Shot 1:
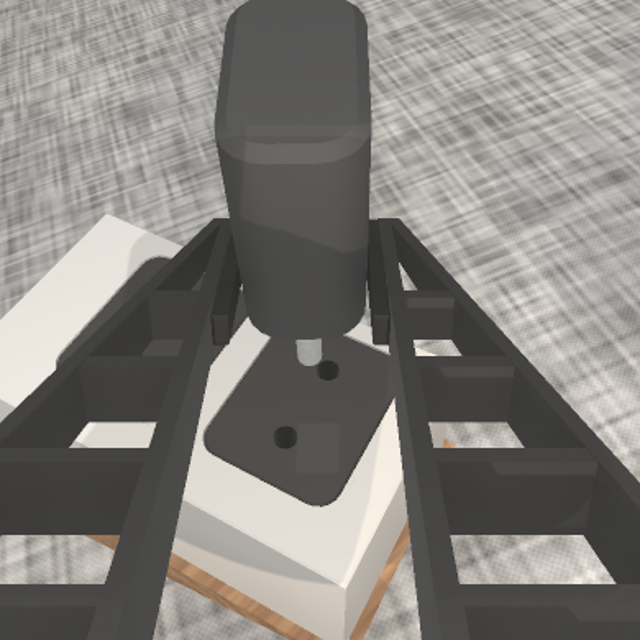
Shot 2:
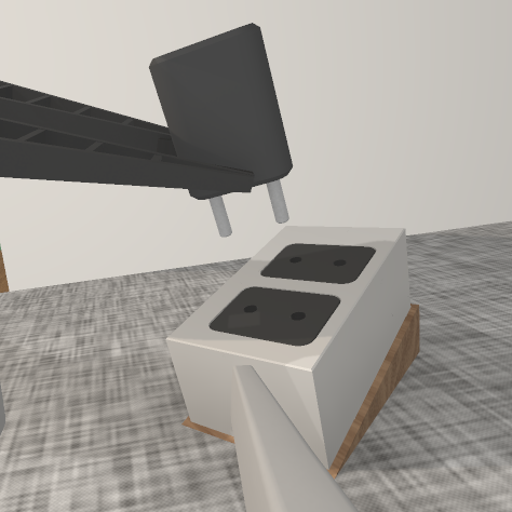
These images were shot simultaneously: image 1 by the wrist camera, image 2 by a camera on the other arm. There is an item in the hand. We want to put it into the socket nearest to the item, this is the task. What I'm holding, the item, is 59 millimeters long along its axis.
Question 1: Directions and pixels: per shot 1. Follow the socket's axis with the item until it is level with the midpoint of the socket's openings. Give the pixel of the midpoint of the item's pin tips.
[313, 405]
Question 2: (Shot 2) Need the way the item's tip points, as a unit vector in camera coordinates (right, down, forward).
[0.31, 0.88, 0.35]
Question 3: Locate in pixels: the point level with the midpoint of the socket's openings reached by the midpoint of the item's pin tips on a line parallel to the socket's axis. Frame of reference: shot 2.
[271, 314]
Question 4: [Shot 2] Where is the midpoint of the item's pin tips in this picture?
[254, 228]
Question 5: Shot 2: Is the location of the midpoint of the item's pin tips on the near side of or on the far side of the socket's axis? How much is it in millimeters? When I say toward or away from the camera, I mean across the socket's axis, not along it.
near side, 1.2 mm
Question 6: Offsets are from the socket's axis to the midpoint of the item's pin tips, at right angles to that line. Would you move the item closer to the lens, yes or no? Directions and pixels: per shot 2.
No
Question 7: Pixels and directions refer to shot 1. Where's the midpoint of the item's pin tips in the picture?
[310, 312]
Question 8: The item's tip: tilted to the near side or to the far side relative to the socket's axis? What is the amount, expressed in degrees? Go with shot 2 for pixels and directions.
near side, 1°
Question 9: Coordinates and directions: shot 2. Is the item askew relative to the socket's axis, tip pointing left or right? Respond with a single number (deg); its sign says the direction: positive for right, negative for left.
4
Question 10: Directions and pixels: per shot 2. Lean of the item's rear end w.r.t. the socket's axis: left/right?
left
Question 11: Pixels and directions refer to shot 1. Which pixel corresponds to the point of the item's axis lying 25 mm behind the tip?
[305, 228]
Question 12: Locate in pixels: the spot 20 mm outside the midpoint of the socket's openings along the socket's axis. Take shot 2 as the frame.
[263, 263]
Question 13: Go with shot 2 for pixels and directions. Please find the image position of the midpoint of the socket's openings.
[273, 312]
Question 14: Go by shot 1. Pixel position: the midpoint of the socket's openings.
[307, 402]
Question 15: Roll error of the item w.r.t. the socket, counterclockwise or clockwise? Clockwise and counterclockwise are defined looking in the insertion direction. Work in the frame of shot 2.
counterclockwise
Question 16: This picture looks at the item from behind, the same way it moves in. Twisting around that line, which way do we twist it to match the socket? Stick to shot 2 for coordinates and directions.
Clockwise.
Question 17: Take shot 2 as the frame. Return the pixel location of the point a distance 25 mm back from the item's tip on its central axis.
[234, 156]
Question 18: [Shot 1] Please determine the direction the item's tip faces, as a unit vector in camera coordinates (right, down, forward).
[0.02, 0.61, 0.79]
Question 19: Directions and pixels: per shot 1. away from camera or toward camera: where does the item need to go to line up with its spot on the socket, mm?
away from camera, 0.8 mm
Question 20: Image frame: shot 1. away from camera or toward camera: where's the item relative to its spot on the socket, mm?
toward camera, 0.8 mm
